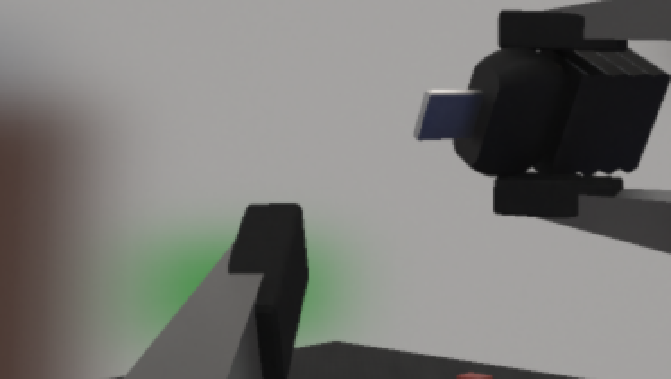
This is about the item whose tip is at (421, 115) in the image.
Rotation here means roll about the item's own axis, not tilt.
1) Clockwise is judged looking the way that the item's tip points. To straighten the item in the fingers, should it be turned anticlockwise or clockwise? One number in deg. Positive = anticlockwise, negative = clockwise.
-24
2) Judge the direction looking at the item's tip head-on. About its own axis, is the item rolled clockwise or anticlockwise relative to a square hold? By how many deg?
24° clockwise
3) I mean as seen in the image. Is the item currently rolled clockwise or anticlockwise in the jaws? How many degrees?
24° clockwise
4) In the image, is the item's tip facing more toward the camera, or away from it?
toward
